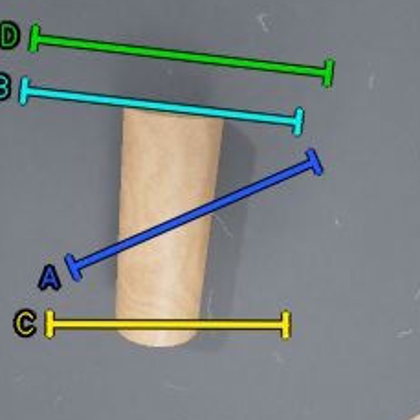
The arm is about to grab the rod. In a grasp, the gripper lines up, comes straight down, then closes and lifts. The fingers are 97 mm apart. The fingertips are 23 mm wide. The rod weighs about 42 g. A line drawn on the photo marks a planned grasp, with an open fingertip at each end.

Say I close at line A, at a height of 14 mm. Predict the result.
It's held firmly, and lifts cleanly.
